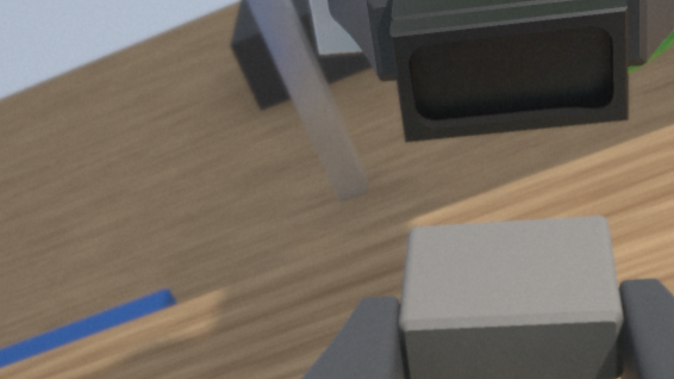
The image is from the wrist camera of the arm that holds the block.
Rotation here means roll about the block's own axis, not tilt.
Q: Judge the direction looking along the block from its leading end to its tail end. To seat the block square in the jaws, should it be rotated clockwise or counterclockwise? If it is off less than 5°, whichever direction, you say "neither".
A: neither
